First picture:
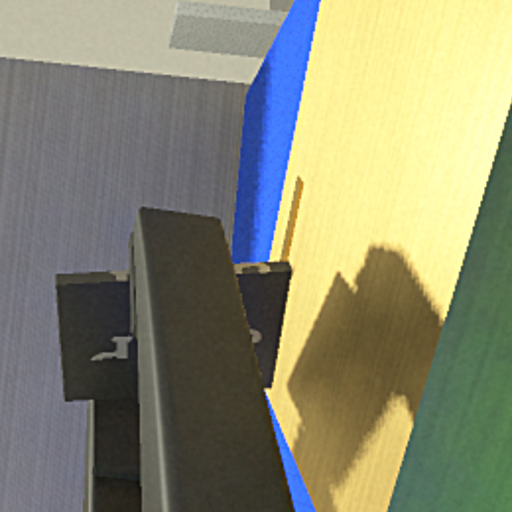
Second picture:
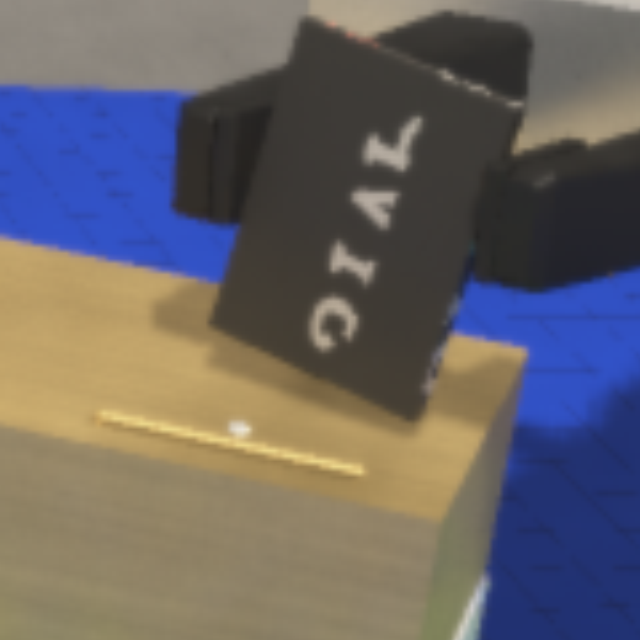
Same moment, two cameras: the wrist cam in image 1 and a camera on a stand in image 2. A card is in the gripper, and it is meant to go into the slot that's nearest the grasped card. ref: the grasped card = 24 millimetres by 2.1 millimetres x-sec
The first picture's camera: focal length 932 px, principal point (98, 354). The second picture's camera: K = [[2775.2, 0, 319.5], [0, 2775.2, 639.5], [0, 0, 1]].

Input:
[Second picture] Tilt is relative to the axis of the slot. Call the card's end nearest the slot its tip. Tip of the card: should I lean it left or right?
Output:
Right.
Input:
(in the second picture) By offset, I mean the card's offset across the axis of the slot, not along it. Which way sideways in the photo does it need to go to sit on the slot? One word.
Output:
left
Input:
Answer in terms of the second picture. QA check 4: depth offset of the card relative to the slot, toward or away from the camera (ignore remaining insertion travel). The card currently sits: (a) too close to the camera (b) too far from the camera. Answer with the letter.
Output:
b
